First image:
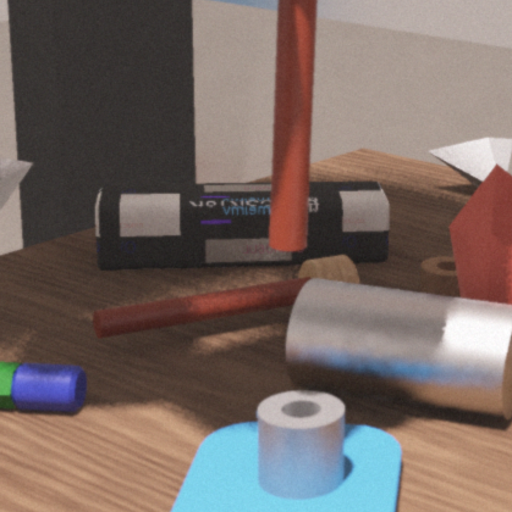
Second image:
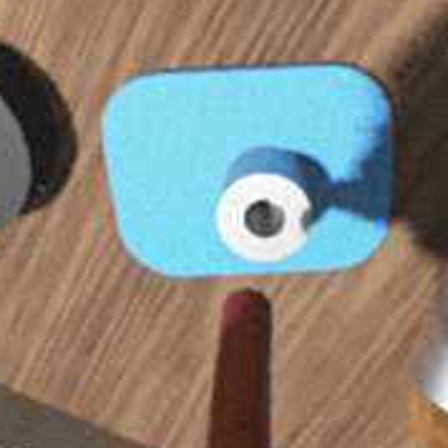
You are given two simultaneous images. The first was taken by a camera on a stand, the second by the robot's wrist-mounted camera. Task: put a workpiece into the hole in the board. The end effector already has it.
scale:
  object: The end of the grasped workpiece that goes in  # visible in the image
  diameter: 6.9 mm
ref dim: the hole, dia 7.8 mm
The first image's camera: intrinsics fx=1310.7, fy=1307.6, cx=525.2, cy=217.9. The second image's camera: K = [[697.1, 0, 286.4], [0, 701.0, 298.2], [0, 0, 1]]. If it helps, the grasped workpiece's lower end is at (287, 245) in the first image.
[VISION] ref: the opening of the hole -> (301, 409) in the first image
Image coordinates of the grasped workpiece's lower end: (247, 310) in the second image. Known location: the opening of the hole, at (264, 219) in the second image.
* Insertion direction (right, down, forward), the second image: [-0.01, -0.52, 0.86]
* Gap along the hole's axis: 34.5 mm
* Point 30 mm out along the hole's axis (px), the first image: (302, 265)
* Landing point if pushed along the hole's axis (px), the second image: (254, 206)

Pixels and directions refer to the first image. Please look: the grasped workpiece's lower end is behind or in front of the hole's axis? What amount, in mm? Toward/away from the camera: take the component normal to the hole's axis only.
1.3 mm in front

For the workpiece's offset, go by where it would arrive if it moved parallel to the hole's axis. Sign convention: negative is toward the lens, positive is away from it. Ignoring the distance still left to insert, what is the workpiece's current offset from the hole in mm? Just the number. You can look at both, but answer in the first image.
-1.3
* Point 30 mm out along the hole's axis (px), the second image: (261, 307)
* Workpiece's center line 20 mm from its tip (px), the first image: (292, 141)
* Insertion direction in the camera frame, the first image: [-0.05, 0.95, 0.30]
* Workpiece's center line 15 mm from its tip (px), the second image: (242, 382)
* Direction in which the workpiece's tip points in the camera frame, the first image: [-0.09, 0.95, 0.30]

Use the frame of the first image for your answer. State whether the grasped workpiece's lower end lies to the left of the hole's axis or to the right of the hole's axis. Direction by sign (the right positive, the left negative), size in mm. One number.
-2.6
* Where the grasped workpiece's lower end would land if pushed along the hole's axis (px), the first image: (287, 412)
